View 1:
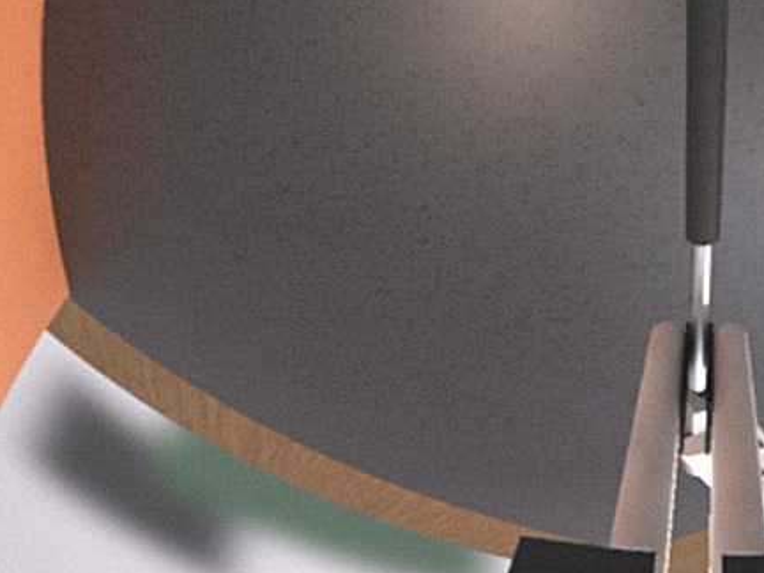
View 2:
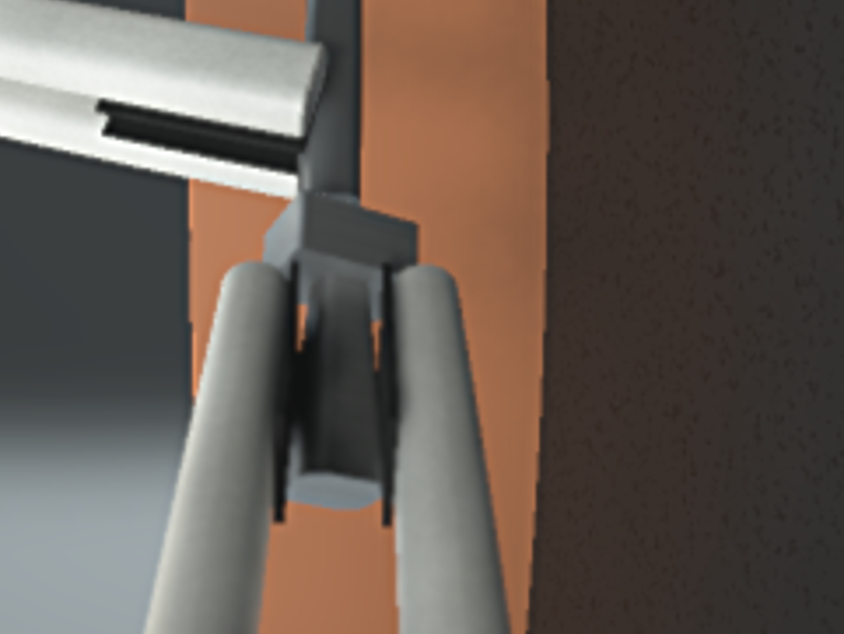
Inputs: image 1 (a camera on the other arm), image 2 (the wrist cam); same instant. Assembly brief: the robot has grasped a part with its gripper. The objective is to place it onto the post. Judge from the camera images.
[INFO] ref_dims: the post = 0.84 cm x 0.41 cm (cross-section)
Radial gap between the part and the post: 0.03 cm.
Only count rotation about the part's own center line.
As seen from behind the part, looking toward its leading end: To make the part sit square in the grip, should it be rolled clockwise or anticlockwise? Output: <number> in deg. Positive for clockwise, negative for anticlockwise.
-26
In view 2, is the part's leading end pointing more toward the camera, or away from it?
Away
